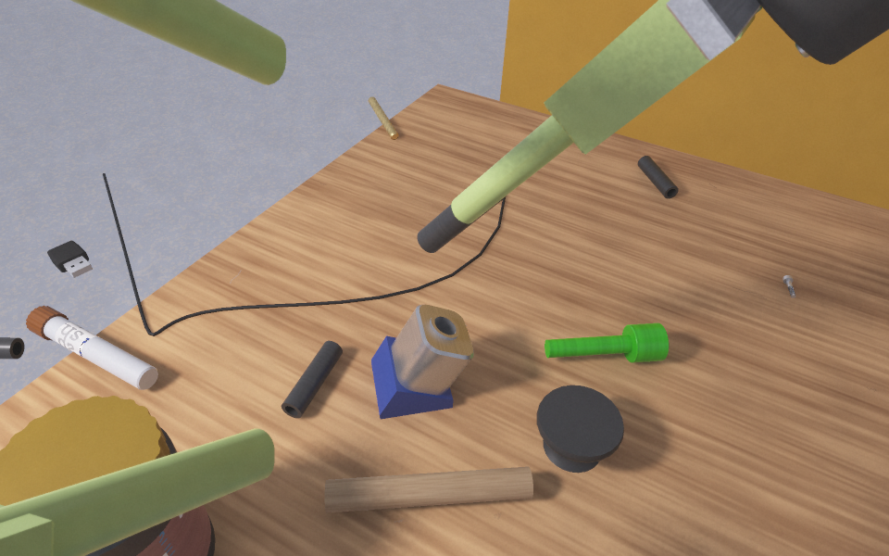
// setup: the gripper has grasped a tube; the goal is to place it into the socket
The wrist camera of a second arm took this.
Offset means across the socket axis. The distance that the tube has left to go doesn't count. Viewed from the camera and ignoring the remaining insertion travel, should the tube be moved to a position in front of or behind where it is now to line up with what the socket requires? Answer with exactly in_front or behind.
behind

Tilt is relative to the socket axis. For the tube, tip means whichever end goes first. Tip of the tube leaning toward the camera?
No

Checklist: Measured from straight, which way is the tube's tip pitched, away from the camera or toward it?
The tip is pitched 15.1° away from the camera.

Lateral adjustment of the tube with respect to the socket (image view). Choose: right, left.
Right

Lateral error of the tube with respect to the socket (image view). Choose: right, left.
Left

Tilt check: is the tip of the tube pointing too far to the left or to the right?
left

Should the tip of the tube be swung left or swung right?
It should be swung right.

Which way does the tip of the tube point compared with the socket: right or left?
Left
